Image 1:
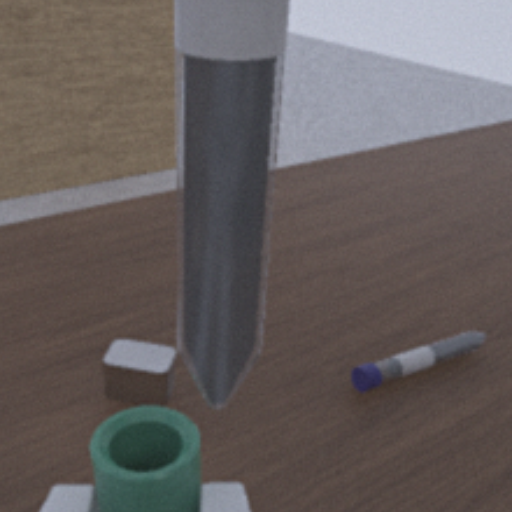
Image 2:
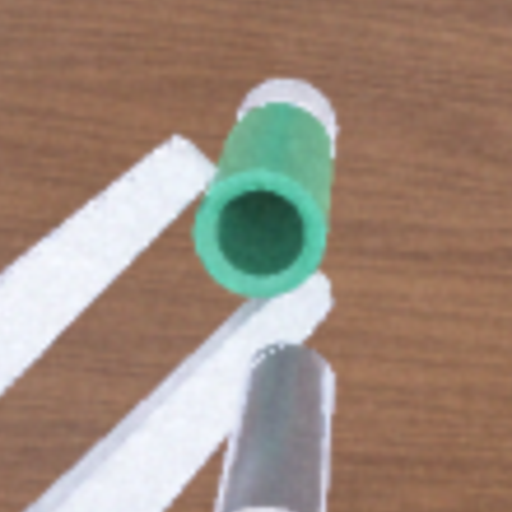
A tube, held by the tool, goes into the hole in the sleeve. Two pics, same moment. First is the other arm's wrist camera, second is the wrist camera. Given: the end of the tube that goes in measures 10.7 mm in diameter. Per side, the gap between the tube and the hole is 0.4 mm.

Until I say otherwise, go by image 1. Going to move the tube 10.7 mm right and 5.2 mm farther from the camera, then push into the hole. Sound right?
Not yet. That move goes the wrong way. Swing the tube's tail end 2° farther from the camera, pivoting on its tip. Move the tube 10.7 mm left and 5.2 mm farther from the camera. Then guide it straight in.
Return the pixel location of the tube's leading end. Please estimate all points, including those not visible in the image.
[217, 403]
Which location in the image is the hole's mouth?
[145, 439]
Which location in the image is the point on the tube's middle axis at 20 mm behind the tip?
[222, 277]
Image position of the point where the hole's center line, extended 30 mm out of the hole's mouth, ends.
[128, 262]
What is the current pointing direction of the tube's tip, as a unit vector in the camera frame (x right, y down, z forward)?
[-0.02, 0.80, 0.60]
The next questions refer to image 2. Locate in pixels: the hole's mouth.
[259, 236]
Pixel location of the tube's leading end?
[291, 349]
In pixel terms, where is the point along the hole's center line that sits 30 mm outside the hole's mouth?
[239, 319]
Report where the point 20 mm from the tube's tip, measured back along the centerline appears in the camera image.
[282, 425]
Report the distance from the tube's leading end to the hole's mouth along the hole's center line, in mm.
10.5
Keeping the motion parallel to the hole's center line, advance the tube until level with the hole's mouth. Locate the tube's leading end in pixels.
[296, 319]
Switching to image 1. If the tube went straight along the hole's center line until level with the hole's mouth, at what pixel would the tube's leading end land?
[218, 459]
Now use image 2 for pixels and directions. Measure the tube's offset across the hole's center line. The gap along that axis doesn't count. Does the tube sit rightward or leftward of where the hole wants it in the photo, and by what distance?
Rightward, 6.5 mm
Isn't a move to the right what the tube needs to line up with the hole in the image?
No
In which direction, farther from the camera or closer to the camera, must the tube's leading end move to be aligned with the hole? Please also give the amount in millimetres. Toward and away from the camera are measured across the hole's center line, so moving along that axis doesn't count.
10.0 mm closer
